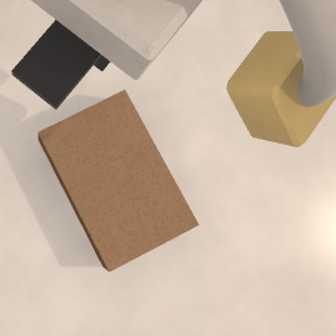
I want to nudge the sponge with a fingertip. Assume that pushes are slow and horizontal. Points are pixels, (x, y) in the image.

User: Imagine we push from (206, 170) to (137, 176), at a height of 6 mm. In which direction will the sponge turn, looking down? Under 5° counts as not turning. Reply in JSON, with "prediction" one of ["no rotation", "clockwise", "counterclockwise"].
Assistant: {"prediction": "no rotation"}

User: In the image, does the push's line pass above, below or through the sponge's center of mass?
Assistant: Through it
